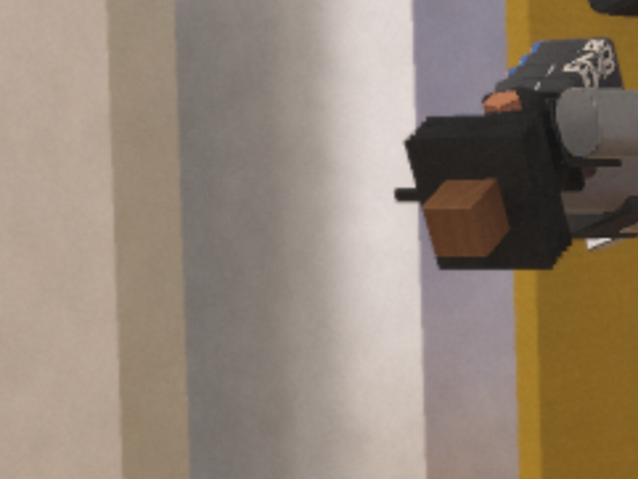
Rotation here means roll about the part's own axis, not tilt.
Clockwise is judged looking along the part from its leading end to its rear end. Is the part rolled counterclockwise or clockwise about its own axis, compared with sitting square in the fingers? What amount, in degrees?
clockwise, 21.3°
